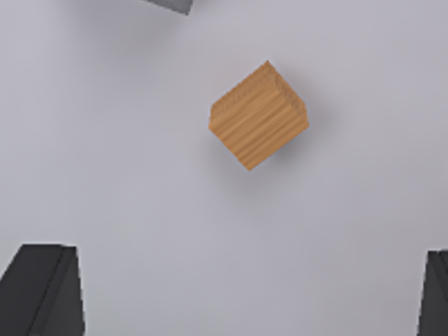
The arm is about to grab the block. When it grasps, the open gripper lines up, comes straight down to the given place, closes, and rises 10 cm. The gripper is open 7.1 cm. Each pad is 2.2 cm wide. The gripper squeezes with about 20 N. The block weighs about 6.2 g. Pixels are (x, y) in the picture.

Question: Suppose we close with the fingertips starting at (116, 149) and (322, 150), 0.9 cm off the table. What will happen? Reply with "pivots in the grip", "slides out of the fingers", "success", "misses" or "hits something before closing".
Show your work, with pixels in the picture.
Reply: Way in: clear.
The fingers overlap it by 1.2 cm from their tips.
They meet a corner or a slope.
That's too steep for friction to hold.
Answer: slides out of the fingers
